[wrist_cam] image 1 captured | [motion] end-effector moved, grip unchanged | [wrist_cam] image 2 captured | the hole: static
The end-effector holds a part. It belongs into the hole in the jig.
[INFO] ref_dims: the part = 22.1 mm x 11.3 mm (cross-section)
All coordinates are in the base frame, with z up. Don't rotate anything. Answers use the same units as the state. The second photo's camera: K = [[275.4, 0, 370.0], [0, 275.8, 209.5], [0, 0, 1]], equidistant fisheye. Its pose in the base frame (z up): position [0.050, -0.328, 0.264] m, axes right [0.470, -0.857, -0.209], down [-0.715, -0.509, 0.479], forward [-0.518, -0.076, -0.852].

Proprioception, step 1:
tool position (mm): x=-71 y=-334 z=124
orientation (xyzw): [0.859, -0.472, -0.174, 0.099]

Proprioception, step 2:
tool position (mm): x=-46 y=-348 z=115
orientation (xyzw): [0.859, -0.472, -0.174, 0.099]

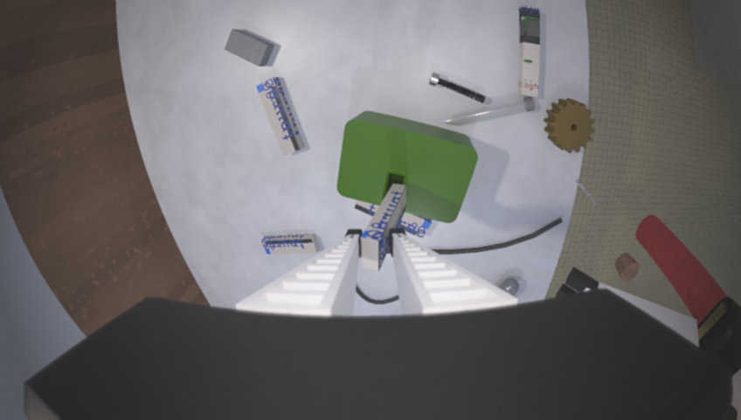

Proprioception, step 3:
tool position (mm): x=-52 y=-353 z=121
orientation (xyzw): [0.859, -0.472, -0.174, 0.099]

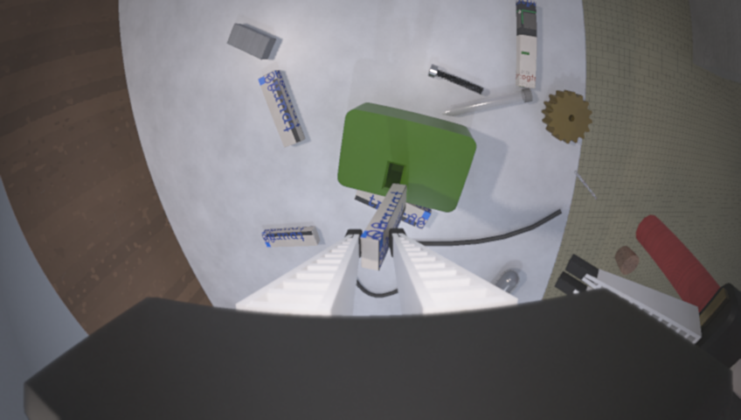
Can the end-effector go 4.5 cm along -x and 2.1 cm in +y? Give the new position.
x=-97 y=-332 z=121
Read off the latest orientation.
[0.859, -0.472, -0.174, 0.099]
